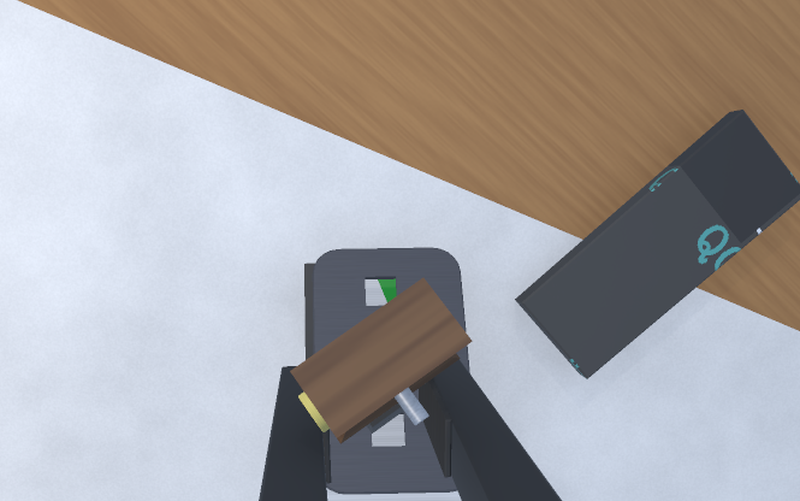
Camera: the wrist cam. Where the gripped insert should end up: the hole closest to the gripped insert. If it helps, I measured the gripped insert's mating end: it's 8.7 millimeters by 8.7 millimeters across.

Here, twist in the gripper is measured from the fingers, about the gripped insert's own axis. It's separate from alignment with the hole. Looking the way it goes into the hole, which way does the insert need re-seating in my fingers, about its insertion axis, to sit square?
Clockwise
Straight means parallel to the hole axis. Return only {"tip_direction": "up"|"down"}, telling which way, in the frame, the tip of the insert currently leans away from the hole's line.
{"tip_direction": "up"}
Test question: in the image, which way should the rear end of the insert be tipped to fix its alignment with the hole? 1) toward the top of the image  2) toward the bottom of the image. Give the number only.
1
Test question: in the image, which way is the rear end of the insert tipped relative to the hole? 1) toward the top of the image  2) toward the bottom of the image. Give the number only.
2
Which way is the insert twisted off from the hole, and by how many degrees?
Counterclockwise, 34°
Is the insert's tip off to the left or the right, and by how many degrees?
The right, 3°
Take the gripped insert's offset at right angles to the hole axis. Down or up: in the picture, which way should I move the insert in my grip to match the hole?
up
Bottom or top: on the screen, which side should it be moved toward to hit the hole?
top
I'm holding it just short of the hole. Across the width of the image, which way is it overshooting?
To the left.
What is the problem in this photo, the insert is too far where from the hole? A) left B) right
A
